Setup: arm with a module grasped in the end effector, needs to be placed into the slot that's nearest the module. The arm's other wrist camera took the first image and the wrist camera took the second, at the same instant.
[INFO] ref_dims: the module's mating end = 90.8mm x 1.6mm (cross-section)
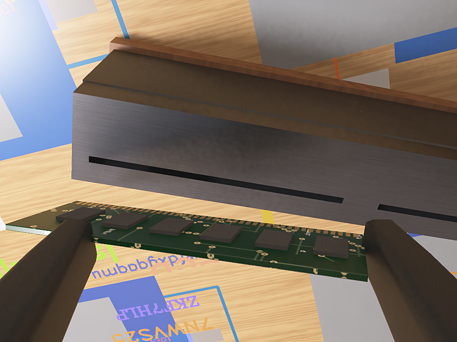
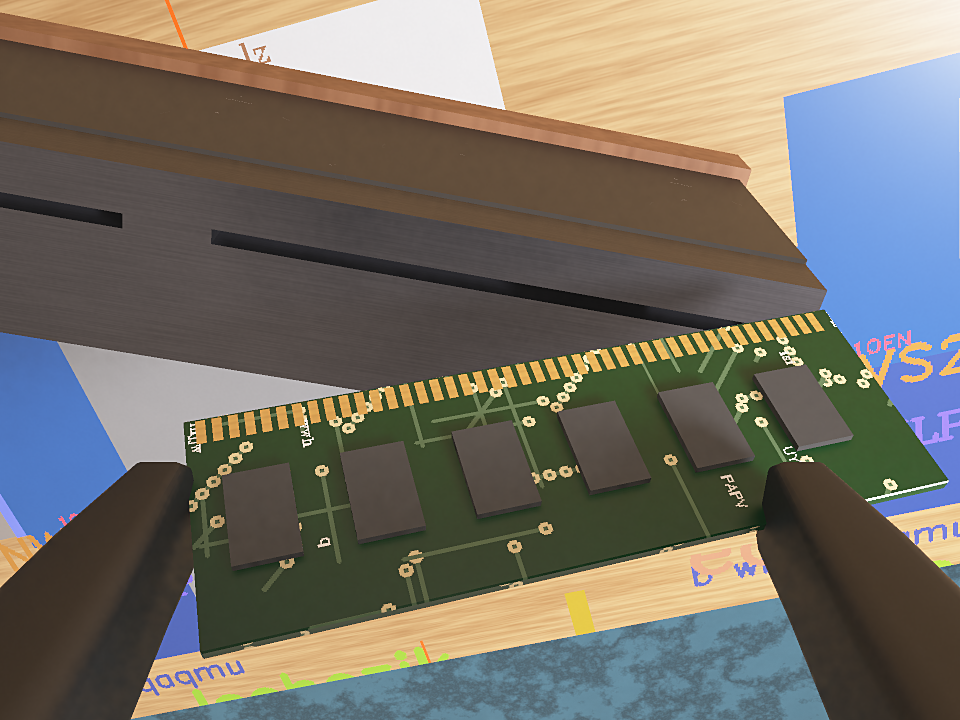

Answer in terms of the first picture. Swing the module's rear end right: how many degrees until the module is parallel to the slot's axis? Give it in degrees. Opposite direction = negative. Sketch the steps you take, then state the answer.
Leading end at (206, 218)
30 mm back along its center line: (167, 248)
If it were straight, that would be at (201, 289)
The difference has a component of 35.8 px left
At about 4.18 px/mm, that's 35.8 / 4.18 = 8.6 mm
Its rear end leans asin(8.6 / 30) = 17° that way, so its leading end points right
=> +17
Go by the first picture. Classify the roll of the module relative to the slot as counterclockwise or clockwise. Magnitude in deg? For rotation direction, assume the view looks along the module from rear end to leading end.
counterclockwise, 11°
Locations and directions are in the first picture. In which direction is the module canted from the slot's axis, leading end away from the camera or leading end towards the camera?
away
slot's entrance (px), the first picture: (219, 180)
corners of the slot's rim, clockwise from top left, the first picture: (93, 156), (340, 197), (338, 203), (92, 162)
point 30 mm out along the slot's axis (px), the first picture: (217, 231)
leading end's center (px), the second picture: (528, 364)
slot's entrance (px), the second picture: (500, 287)
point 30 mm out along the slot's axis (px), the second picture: (505, 380)
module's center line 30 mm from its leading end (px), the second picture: (605, 554)
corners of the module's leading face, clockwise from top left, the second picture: (201, 418), (810, 310), (806, 318), (204, 425)
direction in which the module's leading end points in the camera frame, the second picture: [-0.26, -0.73, 0.63]
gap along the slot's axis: 24.4 mm
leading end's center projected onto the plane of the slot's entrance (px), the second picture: (520, 291)
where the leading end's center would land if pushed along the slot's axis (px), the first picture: (210, 178)
